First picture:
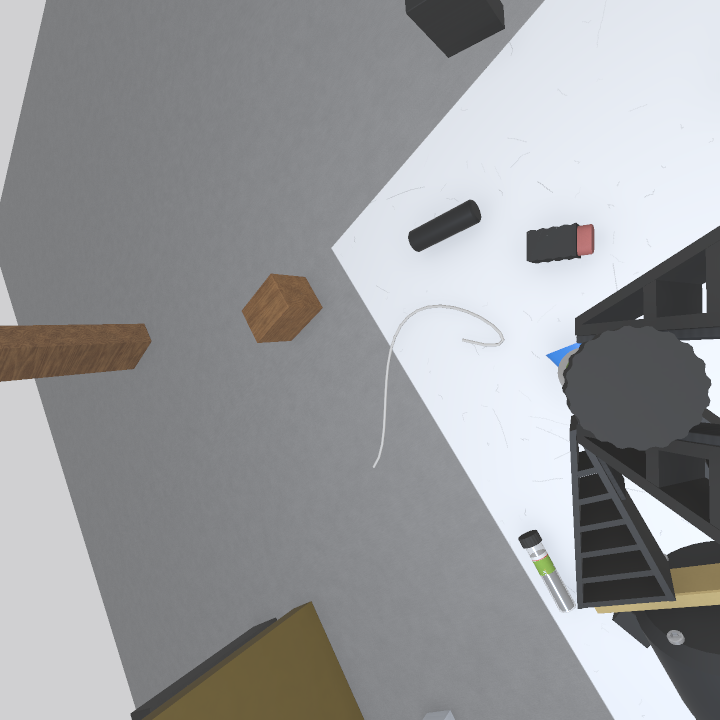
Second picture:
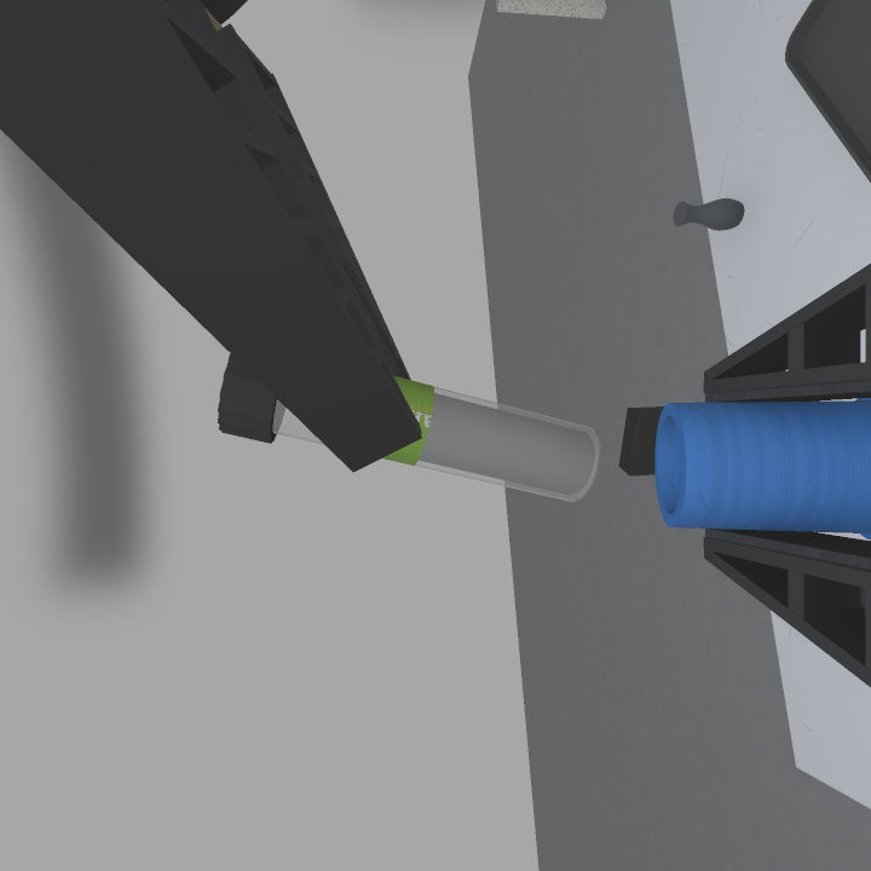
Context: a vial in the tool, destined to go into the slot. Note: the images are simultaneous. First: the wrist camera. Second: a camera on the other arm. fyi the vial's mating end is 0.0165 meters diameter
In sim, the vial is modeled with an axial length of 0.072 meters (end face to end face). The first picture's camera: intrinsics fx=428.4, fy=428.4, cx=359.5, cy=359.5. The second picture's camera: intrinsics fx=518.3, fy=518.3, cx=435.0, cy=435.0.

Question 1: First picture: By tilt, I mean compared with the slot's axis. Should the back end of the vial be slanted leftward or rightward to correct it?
It should be slanted leftward.
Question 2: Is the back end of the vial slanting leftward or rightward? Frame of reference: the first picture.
It slants rightward.
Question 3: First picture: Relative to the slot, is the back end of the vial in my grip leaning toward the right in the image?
Yes
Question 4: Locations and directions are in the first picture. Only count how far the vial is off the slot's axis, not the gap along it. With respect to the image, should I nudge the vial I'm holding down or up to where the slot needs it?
down
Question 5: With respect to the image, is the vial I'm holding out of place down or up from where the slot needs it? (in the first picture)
up
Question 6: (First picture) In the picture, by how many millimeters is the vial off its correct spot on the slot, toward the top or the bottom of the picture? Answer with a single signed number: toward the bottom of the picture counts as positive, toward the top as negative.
-11.4 mm
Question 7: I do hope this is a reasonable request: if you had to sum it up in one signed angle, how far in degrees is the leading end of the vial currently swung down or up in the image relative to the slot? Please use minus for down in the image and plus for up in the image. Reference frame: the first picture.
+18°
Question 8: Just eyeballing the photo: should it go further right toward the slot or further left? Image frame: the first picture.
It should go further right.
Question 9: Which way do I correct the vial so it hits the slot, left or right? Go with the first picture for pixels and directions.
right
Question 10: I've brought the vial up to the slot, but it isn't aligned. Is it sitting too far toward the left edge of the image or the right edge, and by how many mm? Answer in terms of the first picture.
The left edge, 3.3 mm
